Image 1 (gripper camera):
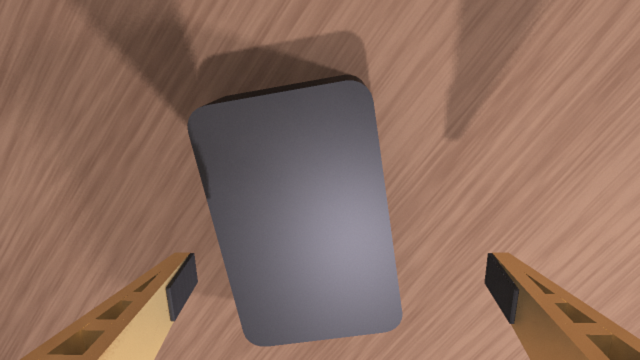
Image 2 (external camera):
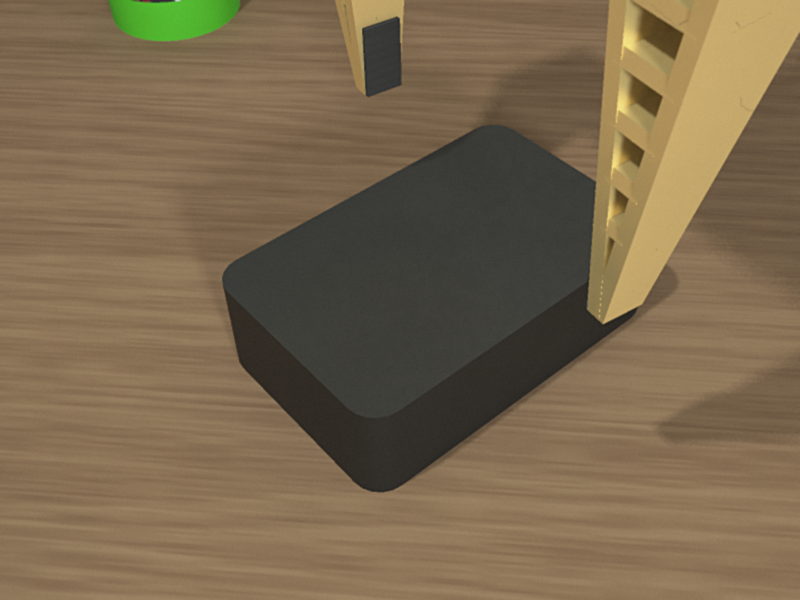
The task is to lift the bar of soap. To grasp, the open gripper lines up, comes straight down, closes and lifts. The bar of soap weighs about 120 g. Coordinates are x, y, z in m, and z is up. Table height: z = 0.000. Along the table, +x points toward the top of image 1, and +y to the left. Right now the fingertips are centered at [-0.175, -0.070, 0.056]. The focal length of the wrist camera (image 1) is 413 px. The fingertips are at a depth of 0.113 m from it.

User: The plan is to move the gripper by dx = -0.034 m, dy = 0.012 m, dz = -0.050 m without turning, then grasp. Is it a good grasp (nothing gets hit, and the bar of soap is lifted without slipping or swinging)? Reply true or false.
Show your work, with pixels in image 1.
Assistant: Open fingertips: [214, 277] and [405, 277]
Their height above the table: 0.006 m
Way in: clear.
The fingers overlap it by 0.021 m from their tips.
Width at the pads: 0.060 m
Once gripped, the pads press on it head-on.
Weight: about 120 g
Center of mass: [304, 213], 0.033 m horizontally from the middle of where it's gripped
The pads can hold that.
Answer: true
